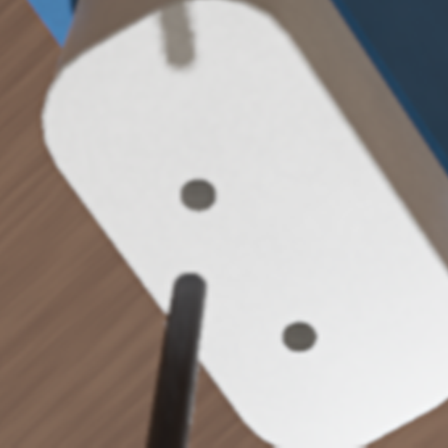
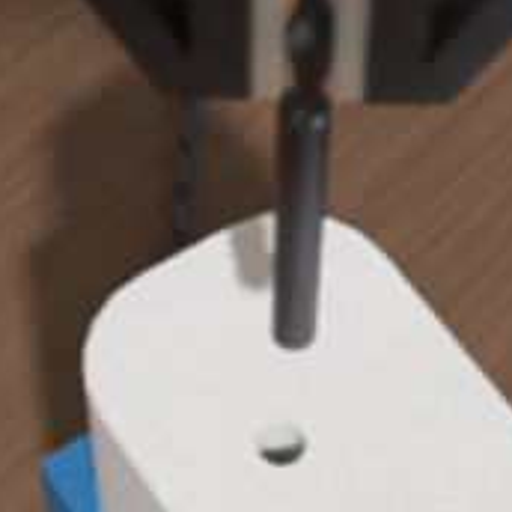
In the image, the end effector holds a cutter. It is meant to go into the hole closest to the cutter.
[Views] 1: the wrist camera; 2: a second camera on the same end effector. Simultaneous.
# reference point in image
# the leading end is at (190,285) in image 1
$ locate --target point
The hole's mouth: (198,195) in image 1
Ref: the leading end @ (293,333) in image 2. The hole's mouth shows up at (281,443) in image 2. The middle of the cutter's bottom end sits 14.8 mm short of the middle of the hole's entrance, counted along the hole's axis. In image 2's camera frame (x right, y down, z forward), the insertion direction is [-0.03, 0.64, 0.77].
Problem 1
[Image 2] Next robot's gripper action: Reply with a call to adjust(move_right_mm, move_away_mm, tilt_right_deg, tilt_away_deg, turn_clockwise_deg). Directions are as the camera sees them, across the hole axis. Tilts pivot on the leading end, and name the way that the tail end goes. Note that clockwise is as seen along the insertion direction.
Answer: adjust(-0.5, 0.1, 0, 0, 0)
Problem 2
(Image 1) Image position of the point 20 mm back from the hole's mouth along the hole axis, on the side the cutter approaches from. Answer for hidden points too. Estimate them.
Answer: (179,319)
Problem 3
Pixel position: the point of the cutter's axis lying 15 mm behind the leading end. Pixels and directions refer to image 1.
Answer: (174,393)
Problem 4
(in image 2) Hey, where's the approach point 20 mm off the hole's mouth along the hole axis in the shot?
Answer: (288,288)
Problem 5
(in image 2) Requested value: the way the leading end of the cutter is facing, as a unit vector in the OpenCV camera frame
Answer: [-0.03, 0.64, 0.77]
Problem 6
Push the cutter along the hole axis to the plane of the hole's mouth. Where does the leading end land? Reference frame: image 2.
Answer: (287,444)
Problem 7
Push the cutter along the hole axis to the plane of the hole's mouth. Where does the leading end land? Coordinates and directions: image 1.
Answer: (203,196)
